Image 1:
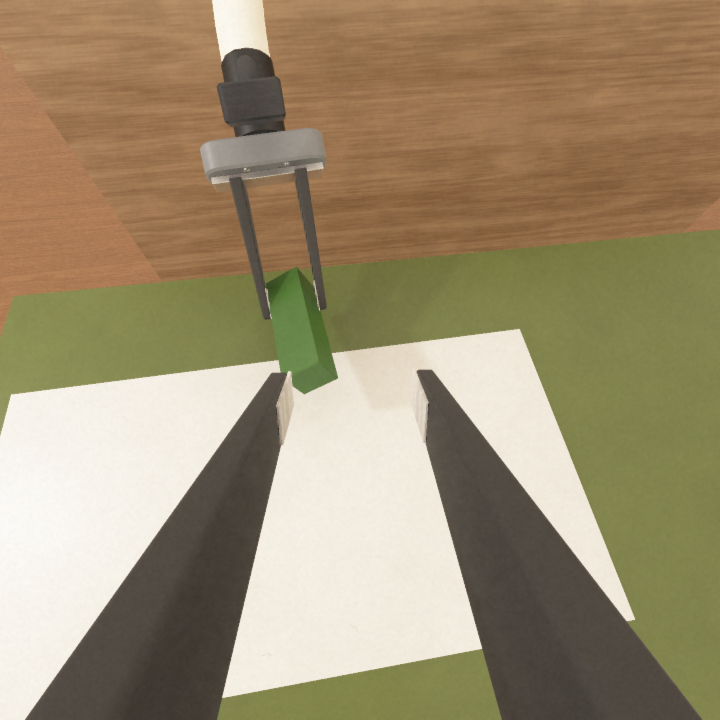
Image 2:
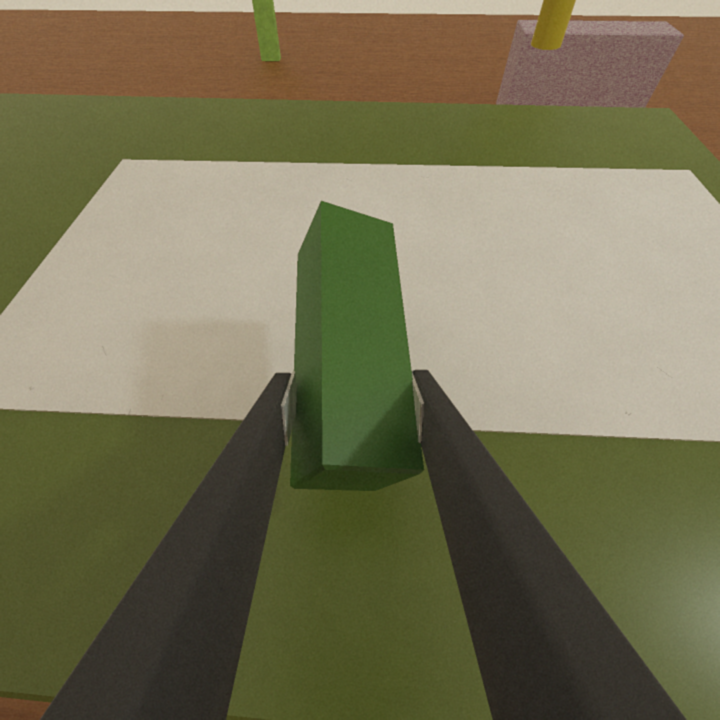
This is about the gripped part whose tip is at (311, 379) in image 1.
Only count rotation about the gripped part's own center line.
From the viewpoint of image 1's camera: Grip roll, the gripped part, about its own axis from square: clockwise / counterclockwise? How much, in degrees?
counterclockwise, 24 deg

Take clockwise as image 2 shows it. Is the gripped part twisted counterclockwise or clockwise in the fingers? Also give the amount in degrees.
clockwise, 24 deg

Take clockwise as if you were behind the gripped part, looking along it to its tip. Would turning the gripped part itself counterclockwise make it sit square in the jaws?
yes
